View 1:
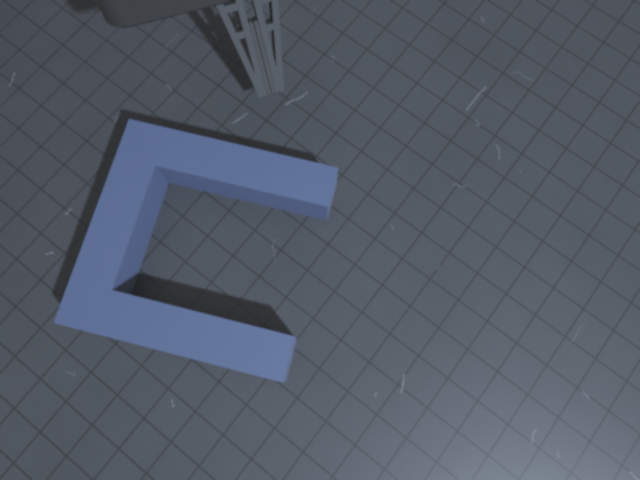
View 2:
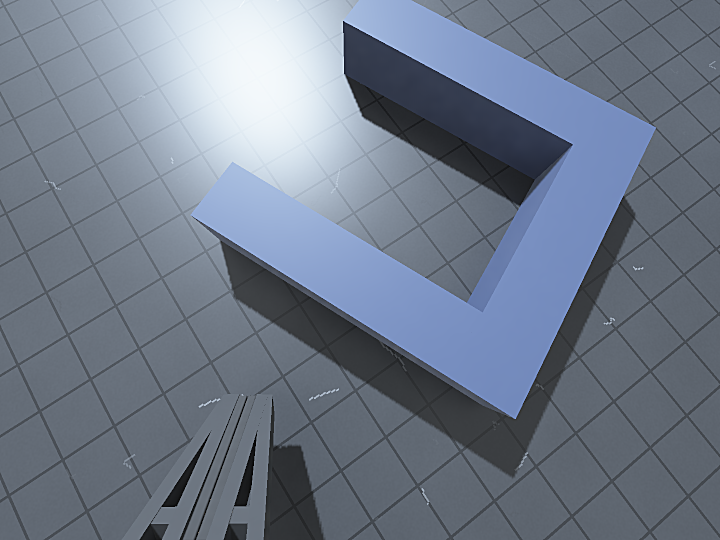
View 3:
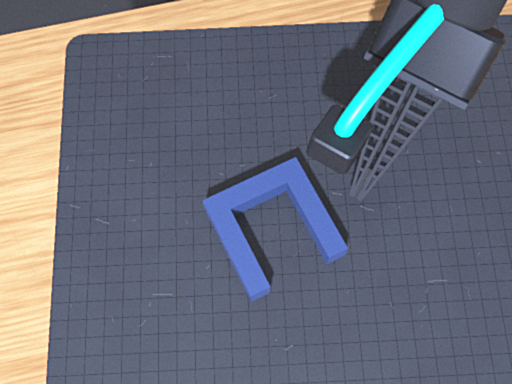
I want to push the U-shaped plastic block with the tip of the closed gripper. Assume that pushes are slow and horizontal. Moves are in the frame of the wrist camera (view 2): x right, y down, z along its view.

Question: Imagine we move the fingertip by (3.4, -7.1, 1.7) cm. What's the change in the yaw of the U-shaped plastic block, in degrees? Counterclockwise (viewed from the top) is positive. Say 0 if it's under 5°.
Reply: -28

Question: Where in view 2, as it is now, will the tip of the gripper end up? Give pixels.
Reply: (382, 139)
